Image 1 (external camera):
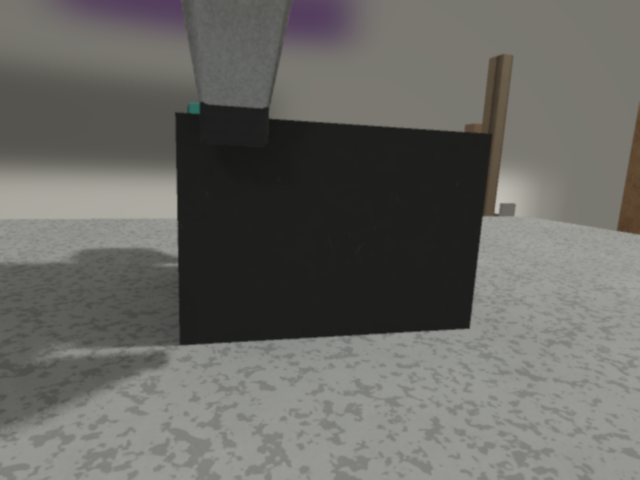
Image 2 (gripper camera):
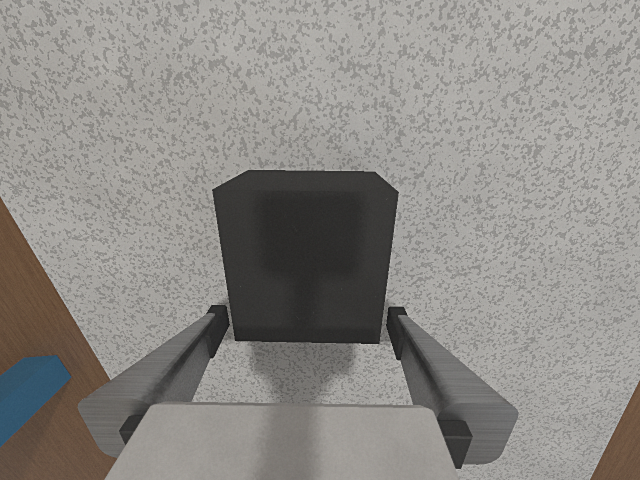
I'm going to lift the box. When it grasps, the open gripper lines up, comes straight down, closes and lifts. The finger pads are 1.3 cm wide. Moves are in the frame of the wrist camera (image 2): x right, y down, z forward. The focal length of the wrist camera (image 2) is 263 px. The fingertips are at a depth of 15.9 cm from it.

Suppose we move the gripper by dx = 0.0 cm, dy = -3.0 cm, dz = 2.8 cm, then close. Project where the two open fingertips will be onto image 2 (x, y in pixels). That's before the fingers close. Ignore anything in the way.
(241, 261) and (376, 262)

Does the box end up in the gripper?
Yes
